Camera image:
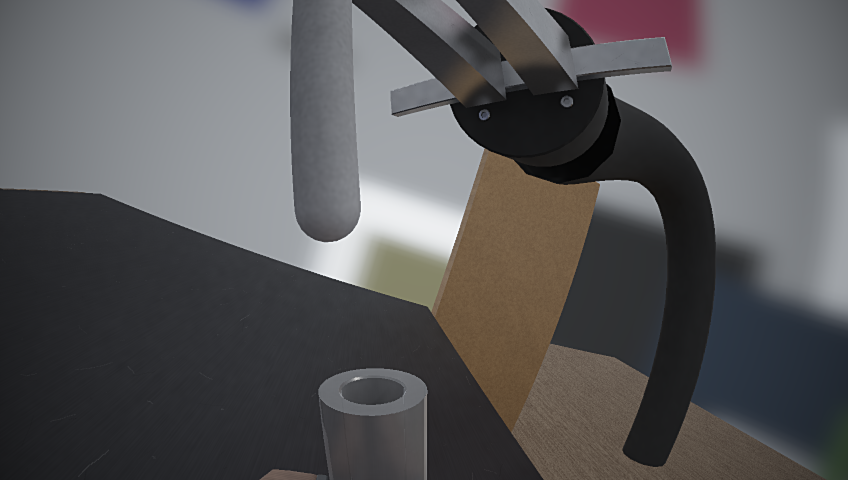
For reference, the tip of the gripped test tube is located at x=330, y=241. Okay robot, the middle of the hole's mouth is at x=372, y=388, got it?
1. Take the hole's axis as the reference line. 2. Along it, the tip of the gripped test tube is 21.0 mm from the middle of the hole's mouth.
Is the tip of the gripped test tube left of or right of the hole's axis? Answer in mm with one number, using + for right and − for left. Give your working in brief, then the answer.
Tip at x=330, y=241, hole at x=372, y=388
Gap along the axis ≈ 21.0 mm
Pushed straight in, it lands at x=338, y=398
Its miss has a component of 34.8 px left
Scale that way ≈ 7.23 px/mm
Offset = 34.8 / 7.23 = 4.8 mm
Answer: -4.8
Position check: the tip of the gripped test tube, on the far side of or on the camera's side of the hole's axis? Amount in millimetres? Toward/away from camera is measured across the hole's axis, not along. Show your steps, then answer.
Tip at x=330, y=241, hole at x=372, y=388
Gap along the axis ≈ 21.0 mm
Pushed straight in, it lands at x=338, y=398
Its miss has a component of 8.3 px towards the camera
Scale that way ≈ 3.19 px/mm
Offset = 8.3 / 3.19 = 2.6 mm
Answer: camera's side, 2.6 mm
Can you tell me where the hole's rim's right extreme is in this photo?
x=404, y=387
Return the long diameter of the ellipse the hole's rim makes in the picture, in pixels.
64 px
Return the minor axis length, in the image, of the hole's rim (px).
28 px
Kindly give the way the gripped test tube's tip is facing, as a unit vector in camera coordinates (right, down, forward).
[0.08, 0.99, 0.07]
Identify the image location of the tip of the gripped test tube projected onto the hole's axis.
x=368, y=240
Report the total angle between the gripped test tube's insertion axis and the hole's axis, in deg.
5 deg
